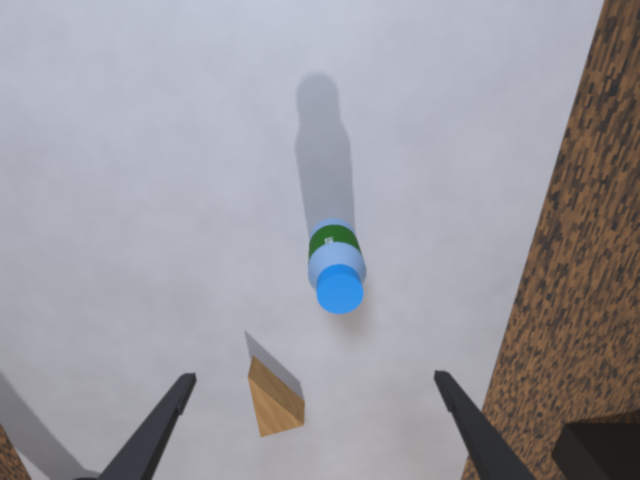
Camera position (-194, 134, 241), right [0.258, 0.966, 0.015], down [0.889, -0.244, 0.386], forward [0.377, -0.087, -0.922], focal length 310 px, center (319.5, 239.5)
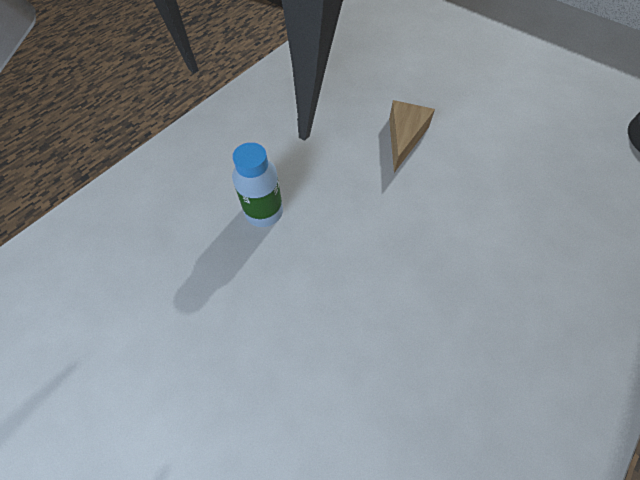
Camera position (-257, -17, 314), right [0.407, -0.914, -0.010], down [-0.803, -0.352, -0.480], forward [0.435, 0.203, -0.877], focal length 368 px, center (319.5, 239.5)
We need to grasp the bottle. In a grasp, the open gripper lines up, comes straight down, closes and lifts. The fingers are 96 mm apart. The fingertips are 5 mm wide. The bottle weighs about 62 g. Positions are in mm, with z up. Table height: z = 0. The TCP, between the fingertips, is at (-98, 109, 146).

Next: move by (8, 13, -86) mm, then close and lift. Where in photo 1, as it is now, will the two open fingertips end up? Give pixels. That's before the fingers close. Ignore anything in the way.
(264, 278) and (409, 277)

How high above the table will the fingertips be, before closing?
61 mm

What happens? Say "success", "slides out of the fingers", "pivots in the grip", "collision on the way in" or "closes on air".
success

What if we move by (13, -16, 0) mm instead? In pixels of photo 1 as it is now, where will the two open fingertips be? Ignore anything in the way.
(172, 405) and (399, 403)

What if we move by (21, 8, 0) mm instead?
(234, 408) and (458, 405)

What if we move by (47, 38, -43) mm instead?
(317, 362) and (482, 360)
